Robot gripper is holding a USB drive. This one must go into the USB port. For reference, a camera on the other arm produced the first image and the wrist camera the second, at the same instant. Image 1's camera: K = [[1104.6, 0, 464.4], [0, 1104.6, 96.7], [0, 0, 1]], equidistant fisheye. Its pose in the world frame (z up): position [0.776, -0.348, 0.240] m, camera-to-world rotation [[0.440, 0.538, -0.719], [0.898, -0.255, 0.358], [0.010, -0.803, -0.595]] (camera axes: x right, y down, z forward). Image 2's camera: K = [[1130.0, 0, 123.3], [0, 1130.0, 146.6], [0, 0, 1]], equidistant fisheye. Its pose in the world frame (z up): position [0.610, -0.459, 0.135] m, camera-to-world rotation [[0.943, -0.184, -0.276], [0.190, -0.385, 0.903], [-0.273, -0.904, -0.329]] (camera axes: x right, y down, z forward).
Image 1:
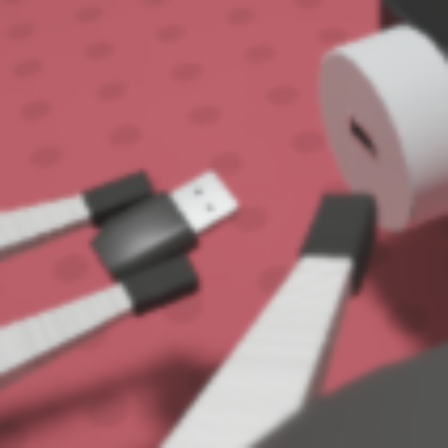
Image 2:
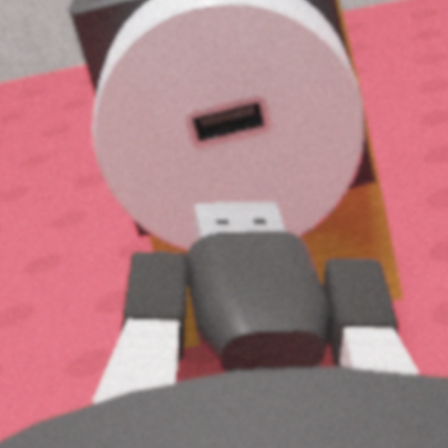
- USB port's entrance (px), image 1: x=362, y=137
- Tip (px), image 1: x=225, y=193
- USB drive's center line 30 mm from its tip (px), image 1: x=117, y=255
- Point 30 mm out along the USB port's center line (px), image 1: x=253, y=179
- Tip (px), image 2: x=234, y=215
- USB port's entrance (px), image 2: x=228, y=122
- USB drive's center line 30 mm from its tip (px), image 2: x=267, y=335
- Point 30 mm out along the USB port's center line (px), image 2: x=232, y=189
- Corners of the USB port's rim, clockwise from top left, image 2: x=191, y=117, x=259, y=101, x=266, y=126, x=198, y=143
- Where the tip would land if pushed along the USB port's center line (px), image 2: x=229, y=127
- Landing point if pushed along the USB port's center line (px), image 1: x=362, y=140

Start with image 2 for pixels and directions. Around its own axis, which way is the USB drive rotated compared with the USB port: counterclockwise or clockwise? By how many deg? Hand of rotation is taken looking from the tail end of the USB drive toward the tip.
Clockwise, 17°

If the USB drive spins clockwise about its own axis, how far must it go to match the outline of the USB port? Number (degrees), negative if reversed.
-17

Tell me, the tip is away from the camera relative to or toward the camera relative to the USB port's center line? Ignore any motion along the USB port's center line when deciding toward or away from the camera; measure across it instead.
Away

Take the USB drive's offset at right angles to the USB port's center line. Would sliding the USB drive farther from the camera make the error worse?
Yes

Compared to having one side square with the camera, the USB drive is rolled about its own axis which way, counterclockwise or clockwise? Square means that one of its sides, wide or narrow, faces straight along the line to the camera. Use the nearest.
Clockwise

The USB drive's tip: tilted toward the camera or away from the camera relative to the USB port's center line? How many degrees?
Toward, 6°

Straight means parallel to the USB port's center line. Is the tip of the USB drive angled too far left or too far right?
Too far left

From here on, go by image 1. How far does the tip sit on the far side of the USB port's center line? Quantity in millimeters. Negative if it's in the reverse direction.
0.7

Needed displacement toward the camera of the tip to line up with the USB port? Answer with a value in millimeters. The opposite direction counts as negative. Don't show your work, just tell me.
0.7

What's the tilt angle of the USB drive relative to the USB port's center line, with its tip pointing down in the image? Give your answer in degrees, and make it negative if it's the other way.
-9
